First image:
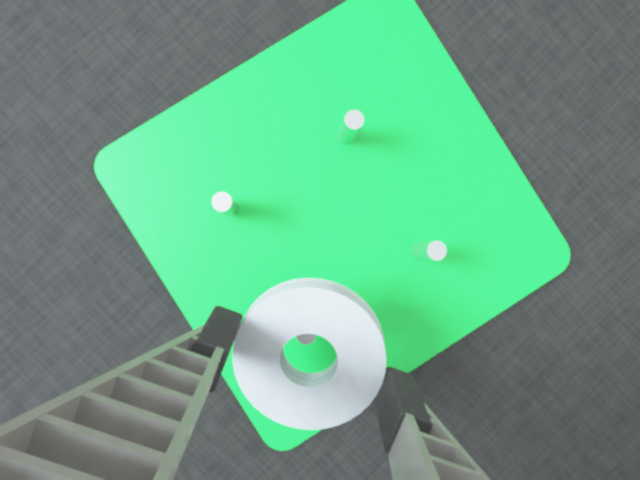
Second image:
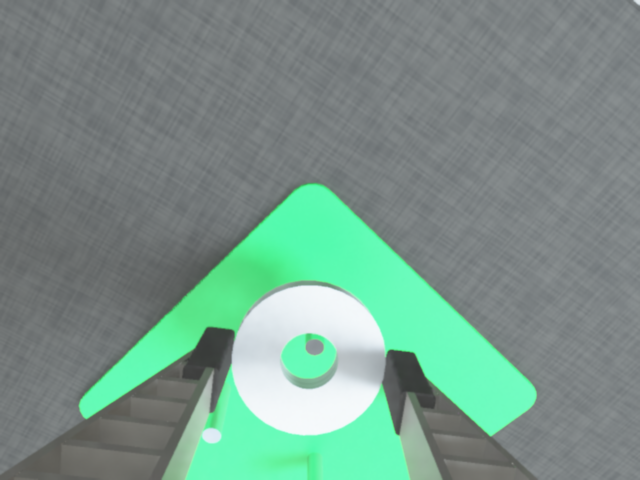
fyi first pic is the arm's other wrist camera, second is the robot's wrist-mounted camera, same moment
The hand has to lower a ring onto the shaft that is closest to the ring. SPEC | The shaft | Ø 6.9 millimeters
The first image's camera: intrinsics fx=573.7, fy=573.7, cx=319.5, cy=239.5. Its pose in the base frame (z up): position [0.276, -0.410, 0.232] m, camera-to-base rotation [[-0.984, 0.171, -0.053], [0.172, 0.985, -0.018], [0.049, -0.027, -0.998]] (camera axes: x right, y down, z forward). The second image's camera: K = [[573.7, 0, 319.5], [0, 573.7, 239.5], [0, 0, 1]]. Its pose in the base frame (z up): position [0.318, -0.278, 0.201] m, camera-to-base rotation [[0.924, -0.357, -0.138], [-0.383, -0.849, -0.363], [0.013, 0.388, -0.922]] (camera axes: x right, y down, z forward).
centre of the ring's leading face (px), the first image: (310, 347)
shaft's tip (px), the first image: (306, 334)
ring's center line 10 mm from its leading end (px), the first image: (308, 360)
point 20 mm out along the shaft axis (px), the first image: (307, 343)
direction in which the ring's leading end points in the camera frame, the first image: [0.05, -0.23, 0.97]
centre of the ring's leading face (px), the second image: (308, 351)
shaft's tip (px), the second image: (314, 347)
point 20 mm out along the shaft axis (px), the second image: (315, 382)
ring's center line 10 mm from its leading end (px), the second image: (309, 361)
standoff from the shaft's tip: 6.9 mm
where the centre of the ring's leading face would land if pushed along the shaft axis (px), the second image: (308, 340)
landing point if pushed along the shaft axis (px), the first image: (310, 344)
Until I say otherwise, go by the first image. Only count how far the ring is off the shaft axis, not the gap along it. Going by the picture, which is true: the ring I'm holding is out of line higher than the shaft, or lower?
lower
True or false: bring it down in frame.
False
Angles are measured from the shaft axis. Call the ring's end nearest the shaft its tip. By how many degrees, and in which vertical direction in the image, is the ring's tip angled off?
15° up
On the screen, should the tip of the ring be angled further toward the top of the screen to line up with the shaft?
No
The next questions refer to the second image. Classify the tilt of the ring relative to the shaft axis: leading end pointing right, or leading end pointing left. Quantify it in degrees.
left, 2°
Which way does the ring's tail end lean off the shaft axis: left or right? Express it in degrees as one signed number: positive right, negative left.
2
